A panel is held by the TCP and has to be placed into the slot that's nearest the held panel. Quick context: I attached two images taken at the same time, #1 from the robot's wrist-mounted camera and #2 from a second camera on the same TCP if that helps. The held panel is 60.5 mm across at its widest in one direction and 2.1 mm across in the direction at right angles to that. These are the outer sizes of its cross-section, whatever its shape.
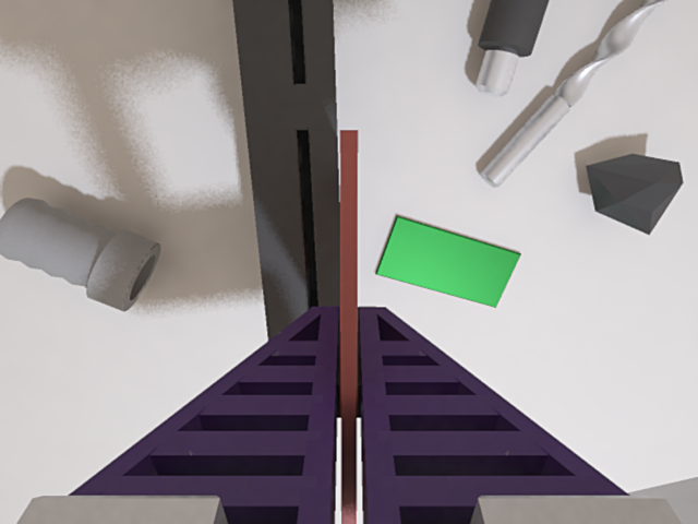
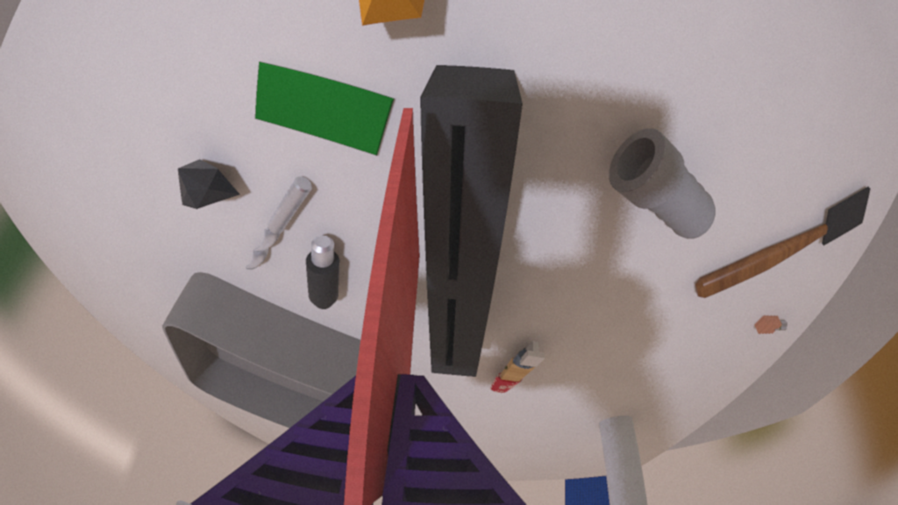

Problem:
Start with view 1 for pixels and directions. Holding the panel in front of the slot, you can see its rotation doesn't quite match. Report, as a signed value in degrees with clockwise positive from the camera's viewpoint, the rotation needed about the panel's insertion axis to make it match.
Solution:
-2 degrees
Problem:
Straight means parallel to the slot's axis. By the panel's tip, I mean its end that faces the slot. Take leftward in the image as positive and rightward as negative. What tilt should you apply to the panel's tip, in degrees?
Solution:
3°
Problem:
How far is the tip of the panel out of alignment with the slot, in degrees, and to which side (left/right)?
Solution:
3 degrees, right
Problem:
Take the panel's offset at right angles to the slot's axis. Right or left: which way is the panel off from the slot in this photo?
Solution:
It's off to the right.
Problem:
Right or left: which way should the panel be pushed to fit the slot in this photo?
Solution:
It should be pushed to the left.
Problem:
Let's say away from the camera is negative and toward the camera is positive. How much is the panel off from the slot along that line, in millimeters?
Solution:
-11.6 mm
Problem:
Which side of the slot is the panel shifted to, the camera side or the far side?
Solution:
The far side, 11.6 mm.
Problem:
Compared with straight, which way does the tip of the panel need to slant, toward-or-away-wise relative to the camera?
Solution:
Toward the camera
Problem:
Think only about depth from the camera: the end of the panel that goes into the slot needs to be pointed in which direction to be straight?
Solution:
Toward the camera
